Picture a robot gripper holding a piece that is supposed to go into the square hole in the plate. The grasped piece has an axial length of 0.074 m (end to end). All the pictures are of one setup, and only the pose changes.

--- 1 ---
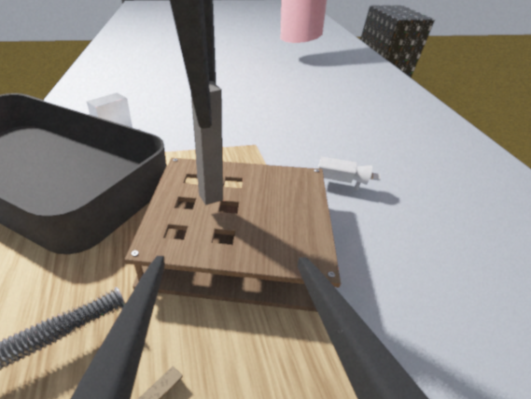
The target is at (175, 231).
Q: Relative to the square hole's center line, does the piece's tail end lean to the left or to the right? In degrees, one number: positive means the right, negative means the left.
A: -2

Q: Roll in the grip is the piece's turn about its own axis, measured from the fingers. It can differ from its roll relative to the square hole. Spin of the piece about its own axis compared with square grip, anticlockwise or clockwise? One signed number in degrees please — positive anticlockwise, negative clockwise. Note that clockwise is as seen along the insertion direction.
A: 31

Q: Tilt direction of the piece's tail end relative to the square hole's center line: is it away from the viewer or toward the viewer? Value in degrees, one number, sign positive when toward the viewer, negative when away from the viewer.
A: 1
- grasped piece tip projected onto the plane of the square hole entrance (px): (210, 210)

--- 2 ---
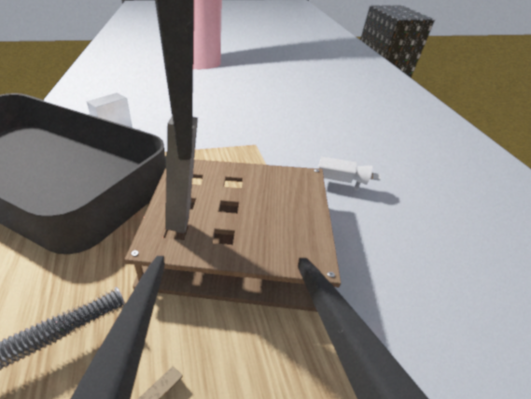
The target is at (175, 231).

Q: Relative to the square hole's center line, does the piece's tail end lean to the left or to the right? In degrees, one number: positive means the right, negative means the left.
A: 7

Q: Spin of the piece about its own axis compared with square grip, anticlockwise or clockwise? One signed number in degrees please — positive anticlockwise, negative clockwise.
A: -19

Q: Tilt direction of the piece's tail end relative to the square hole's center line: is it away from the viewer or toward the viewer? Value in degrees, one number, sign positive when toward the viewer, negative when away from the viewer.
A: 2
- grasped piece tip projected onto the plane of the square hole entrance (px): (177, 228)

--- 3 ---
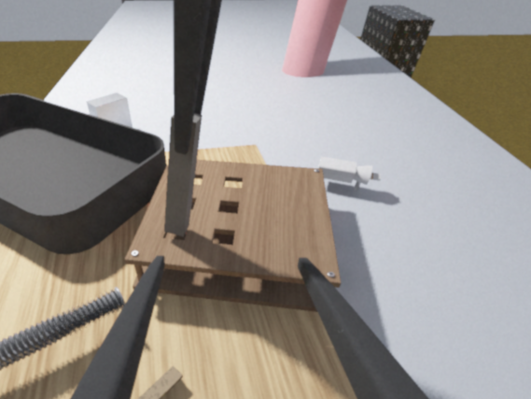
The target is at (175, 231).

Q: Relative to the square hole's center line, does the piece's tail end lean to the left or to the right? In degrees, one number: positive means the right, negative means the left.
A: 9

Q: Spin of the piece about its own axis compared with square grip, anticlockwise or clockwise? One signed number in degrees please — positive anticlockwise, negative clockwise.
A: 0

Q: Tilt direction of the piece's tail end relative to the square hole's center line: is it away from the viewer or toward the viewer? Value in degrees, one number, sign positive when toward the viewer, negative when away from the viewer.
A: -4
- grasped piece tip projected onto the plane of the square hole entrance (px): (177, 233)

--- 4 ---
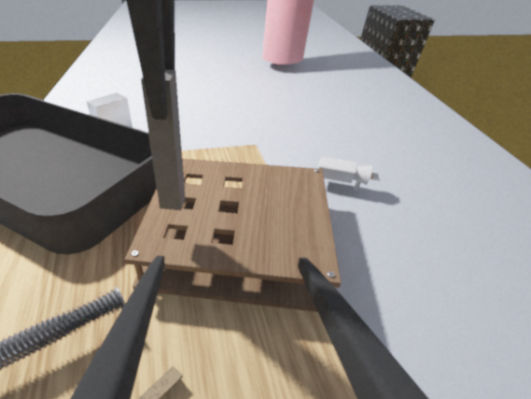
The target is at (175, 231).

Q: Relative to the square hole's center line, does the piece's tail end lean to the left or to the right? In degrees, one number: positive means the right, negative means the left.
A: 0

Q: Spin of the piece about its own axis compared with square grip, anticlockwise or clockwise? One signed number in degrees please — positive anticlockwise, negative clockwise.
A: 0

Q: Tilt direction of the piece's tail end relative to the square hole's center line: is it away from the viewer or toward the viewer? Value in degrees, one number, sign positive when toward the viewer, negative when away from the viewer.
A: 0
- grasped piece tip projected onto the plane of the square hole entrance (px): (175, 231)

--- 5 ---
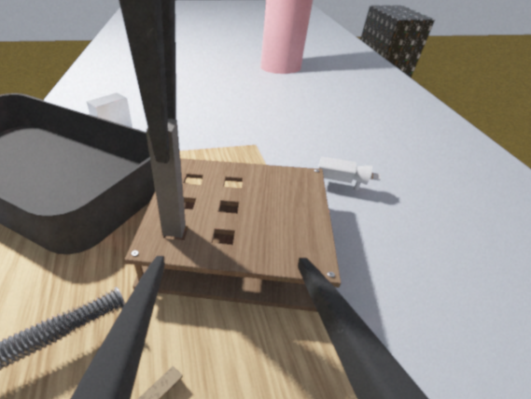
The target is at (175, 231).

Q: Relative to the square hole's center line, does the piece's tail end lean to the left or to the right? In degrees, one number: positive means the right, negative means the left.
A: 0

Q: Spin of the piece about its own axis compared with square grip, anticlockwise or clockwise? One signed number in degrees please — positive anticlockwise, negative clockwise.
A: 0

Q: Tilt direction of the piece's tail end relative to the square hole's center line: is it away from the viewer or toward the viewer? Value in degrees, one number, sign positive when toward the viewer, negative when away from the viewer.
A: 0
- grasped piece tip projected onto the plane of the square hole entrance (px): (174, 230)

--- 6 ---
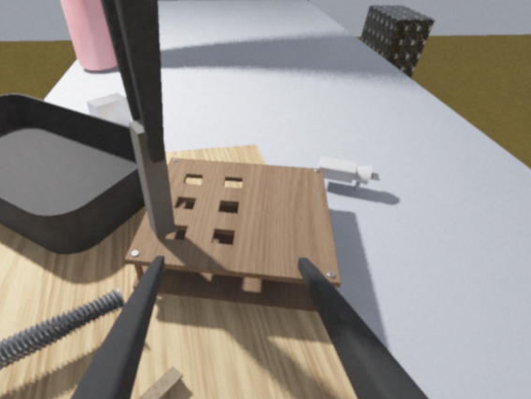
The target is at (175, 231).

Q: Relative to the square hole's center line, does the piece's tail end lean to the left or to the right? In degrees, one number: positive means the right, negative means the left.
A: -1

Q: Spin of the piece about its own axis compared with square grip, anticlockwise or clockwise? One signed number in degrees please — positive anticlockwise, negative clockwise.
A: 0

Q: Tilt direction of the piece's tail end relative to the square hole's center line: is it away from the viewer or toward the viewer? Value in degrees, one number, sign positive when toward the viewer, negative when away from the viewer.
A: 2
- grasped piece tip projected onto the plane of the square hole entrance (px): (163, 230)

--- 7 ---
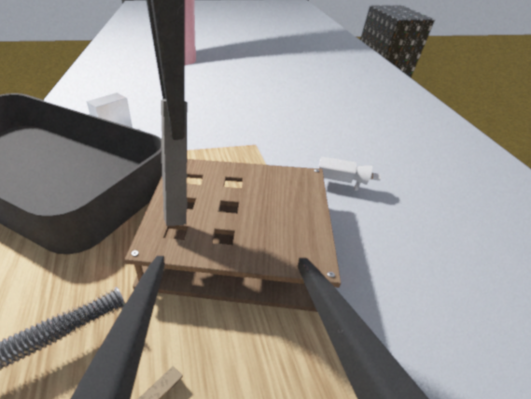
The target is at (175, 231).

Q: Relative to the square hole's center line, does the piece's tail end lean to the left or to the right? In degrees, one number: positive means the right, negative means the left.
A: 5

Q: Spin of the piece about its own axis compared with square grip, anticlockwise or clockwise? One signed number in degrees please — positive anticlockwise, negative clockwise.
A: -1

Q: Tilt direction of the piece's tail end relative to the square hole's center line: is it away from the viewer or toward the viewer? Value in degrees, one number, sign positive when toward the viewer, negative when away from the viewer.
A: -17
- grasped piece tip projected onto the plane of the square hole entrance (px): (175, 229)

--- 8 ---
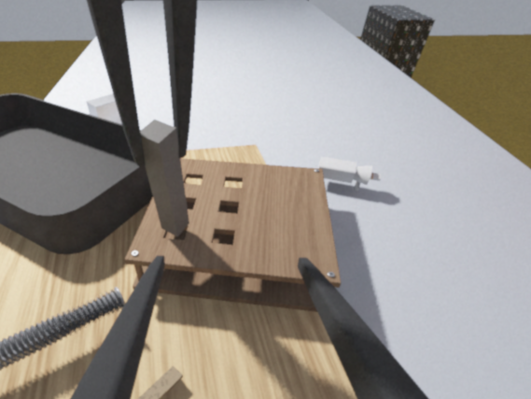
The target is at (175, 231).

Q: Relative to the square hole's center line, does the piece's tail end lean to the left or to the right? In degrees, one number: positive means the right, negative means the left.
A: -3

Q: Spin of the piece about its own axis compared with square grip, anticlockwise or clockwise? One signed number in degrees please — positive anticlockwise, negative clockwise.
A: 31

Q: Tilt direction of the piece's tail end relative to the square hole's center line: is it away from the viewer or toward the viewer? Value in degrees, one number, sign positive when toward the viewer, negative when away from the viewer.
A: 10
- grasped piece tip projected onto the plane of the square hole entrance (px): (176, 231)
